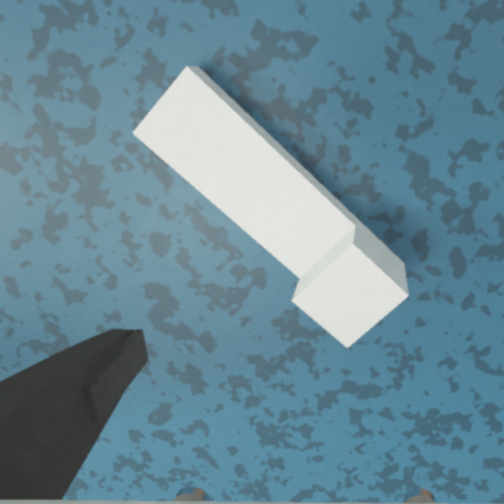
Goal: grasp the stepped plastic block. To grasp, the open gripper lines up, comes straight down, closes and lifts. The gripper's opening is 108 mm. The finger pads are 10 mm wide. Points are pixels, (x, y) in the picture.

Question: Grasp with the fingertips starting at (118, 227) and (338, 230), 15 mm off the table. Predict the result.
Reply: A finger hits the stepped plastic block on the way in.
